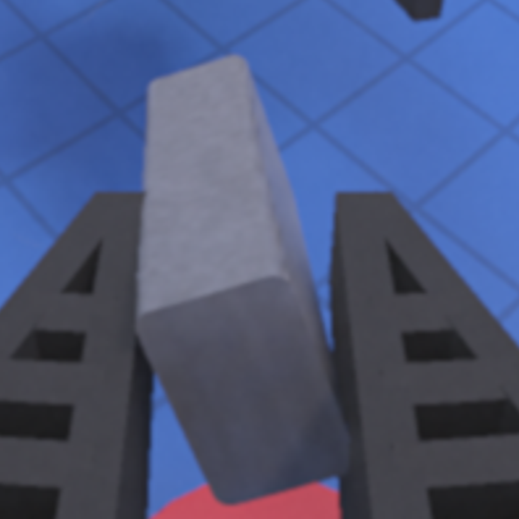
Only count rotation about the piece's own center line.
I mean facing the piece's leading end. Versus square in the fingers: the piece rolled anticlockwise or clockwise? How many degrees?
Clockwise, 18°

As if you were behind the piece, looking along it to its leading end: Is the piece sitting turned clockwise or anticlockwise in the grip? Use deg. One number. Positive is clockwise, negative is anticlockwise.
-18
